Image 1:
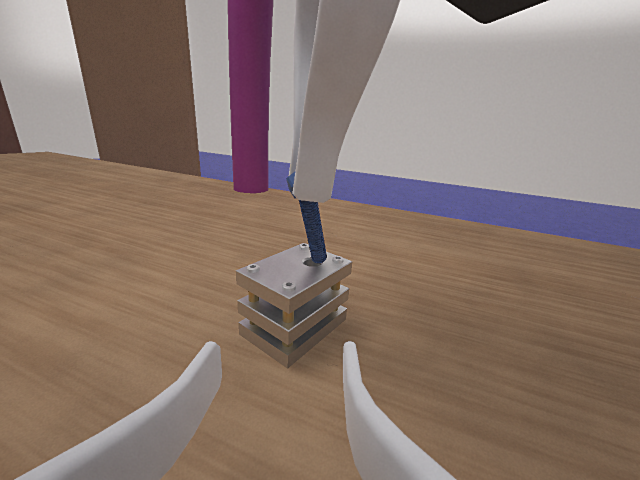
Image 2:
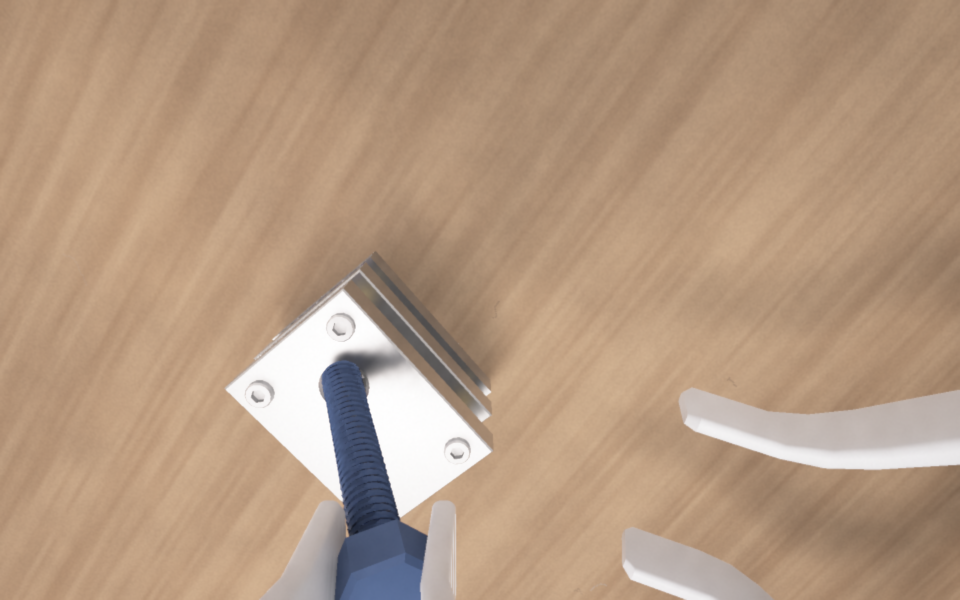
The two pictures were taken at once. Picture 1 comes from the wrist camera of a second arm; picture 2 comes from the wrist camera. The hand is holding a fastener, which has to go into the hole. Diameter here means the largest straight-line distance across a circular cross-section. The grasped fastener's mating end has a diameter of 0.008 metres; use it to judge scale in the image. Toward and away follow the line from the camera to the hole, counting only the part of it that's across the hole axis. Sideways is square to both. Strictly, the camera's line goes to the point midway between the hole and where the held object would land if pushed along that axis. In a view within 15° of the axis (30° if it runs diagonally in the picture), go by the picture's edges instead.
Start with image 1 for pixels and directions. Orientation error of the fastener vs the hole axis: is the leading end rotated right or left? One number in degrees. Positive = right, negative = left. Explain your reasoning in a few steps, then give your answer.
Leading end at [319, 257]
30 mm back along its center line: [310, 211]
If it were straight, that would be at [323, 200]
The difference has a component of 11.8 px left
At about 2.22 px/mm, that's 11.8 / 2.22 = 5.3 mm
Its back end leans asin(5.3 / 30) = 10° that way, so its leading end points right
=> +10
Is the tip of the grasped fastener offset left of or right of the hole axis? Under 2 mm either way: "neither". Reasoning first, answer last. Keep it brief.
Leading end at [319, 257], hole at [312, 261]
Gap along the axis ≈ 2.1 mm
Pushed straight in, it lands at [319, 261]
Its miss has a component of 6.8 px right
Scale that way ≈ 1.98 px/mm
Offset = 6.8 / 1.98 = 3.4 mm
=> Right
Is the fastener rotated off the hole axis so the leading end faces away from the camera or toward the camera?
Away
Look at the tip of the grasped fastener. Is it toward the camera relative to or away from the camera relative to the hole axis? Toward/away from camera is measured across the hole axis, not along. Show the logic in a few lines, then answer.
Image 1: leading end at [319, 257], hole at [312, 261]
Image 2: leading end at [340, 375], hole at [343, 386]
Let g be the gap along the axis, d the offset away from image 1's camera, and s the offset to the right in image 1
s ≈ 3.4 mm
In image 1 it looks 2.1 mm out along the axis: 0.9 g + 0.45 d - 0.01 s = 2.1
In image 2 it looks -1.6 mm across the axis (right is positive): -0.96 d - 0.27 s = -1.6
Solving: g = 2.0 mm, d = 0.7 mm
=> Away
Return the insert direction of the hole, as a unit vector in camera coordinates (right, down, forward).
[-0.07, 0.93, 0.37]
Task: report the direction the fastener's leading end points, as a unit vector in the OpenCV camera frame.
[0.11, 0.71, 0.70]
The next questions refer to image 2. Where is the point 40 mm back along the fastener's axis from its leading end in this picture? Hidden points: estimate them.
[378, 542]
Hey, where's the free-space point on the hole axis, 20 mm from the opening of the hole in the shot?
[317, 436]
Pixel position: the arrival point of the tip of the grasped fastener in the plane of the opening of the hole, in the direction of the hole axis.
[343, 371]
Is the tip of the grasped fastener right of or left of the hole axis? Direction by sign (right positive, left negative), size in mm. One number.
-1.6
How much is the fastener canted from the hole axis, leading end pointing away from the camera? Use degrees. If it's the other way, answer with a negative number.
-4
